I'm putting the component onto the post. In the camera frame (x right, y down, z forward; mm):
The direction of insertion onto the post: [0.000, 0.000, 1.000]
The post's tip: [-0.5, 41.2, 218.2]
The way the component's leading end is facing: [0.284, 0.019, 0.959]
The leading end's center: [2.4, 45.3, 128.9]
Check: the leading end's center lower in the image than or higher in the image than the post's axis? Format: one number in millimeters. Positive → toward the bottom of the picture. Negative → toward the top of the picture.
4.1
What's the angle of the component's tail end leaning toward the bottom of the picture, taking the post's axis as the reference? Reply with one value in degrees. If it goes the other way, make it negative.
-1.1
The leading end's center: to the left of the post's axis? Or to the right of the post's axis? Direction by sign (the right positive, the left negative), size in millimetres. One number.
2.9
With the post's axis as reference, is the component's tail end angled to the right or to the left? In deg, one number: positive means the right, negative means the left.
-16.5
